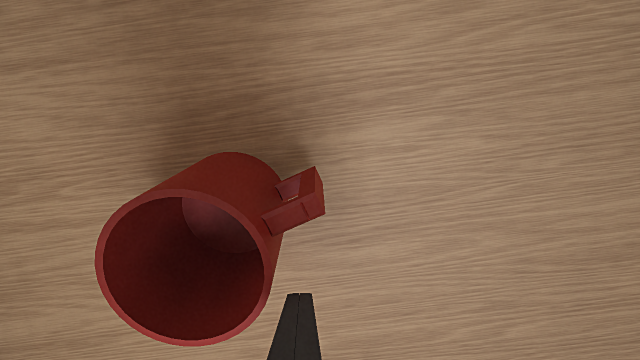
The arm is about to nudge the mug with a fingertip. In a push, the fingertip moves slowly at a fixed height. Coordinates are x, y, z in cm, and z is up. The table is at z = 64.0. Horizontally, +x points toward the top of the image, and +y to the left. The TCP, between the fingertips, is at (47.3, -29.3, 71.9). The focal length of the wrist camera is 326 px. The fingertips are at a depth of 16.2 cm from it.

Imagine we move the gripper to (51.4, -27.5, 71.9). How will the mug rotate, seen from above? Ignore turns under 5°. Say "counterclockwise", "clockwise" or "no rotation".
counterclockwise
